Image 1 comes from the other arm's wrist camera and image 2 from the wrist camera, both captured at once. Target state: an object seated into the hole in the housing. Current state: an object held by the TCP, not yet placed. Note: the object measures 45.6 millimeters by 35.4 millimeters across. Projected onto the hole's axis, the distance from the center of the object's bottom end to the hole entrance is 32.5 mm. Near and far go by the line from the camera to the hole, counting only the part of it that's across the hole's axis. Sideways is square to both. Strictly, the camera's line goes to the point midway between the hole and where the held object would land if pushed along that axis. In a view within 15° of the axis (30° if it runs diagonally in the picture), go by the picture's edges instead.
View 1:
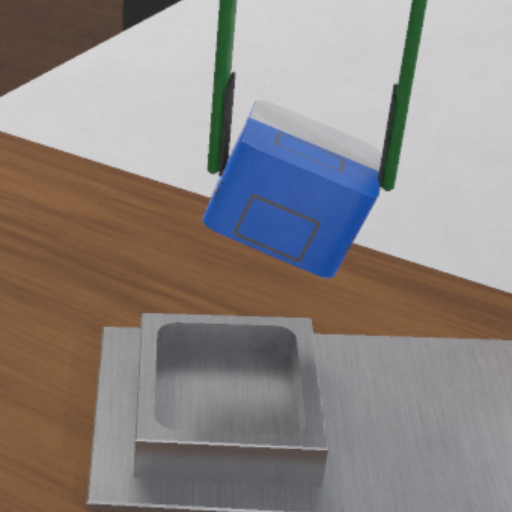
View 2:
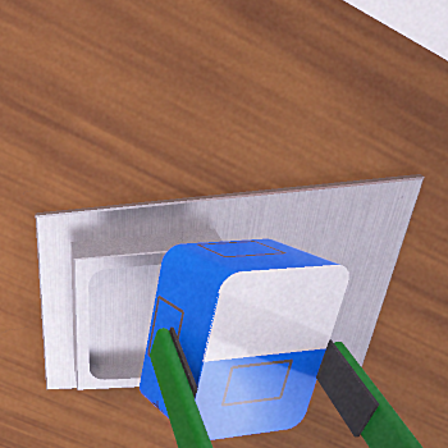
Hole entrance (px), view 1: [227, 375]
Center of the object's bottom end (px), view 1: [273, 224]
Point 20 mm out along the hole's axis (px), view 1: [233, 312]
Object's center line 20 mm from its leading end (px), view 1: [308, 155]
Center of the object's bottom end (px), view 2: [206, 320]
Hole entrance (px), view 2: [144, 325]
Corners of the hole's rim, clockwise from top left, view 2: [88, 270], [208, 260], [194, 375], [89, 380]
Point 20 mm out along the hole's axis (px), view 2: [155, 361]
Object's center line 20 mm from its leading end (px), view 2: [257, 352]
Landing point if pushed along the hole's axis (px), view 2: [179, 263]
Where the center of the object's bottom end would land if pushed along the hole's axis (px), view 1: [262, 326]

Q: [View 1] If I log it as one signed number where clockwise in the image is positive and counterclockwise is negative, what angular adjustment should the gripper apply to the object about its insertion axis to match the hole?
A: -10°

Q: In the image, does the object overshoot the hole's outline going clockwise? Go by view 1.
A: Yes.

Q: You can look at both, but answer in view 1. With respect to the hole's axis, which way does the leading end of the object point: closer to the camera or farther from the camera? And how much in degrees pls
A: Closer, 10°

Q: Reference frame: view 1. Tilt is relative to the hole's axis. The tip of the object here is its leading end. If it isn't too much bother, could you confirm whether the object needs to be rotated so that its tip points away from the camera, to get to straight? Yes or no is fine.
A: Yes

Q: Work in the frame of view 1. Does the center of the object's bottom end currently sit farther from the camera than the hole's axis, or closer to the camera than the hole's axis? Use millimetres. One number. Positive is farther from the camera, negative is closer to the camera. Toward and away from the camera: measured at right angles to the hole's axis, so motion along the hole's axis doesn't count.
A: 24.3

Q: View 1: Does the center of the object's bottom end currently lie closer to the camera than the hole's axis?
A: No

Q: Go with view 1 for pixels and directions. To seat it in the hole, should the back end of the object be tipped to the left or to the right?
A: left

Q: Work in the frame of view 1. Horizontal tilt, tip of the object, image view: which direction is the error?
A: Left

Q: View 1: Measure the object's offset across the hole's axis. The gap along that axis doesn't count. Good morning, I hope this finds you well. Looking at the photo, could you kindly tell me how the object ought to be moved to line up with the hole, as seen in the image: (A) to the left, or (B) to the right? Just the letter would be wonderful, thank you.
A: A

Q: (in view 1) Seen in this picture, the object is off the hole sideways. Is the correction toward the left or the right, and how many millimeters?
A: Toward the left, 7.7 mm

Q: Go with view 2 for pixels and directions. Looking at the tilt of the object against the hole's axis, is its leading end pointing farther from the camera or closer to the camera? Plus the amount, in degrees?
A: 0°
